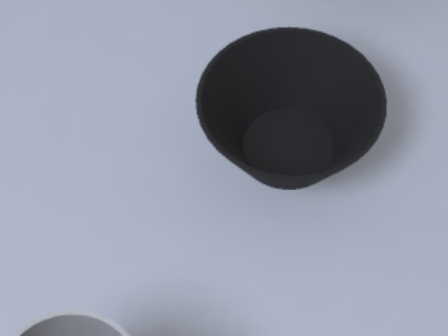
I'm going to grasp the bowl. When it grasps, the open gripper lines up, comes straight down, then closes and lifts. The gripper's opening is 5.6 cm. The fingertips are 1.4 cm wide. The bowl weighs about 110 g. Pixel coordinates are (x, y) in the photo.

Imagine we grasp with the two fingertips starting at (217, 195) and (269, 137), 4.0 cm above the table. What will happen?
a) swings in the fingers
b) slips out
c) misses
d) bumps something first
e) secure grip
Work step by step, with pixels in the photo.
Way in: clear.
The fingers overlap it by 1.4 cm from their tips.
Width at the pads: 1.2 cm
Once gripped, the pads press on it about 15° from head-on.
Weight: about 110 g
Center of mass: (289, 127), 5.7 cm horizontally from the middle of where it's gripped
That's more twist than the pads can resist.
Answer: a
